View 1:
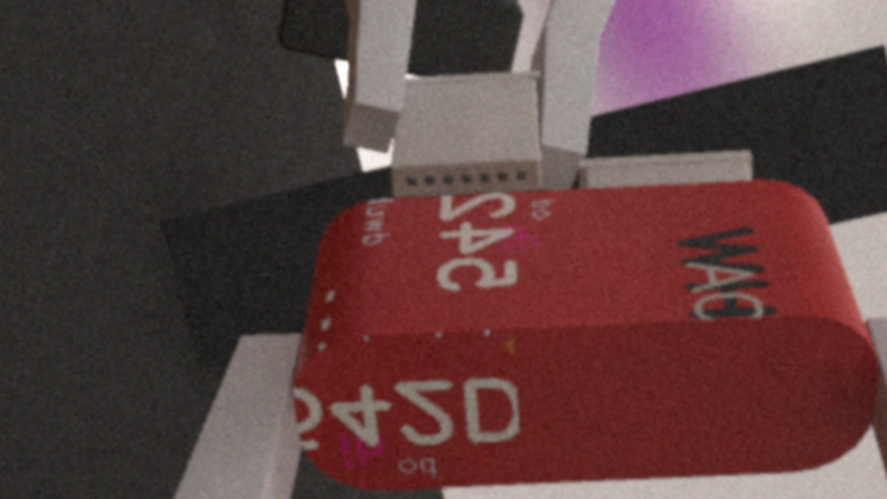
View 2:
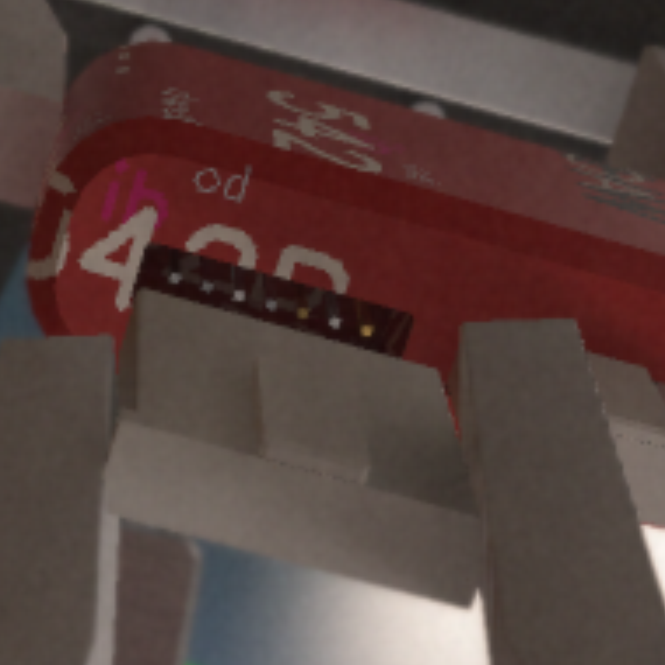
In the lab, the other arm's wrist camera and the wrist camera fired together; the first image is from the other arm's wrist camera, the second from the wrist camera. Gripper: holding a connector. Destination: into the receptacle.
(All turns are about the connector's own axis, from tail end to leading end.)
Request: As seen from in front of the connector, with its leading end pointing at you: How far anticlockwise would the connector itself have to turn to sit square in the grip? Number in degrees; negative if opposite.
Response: -19
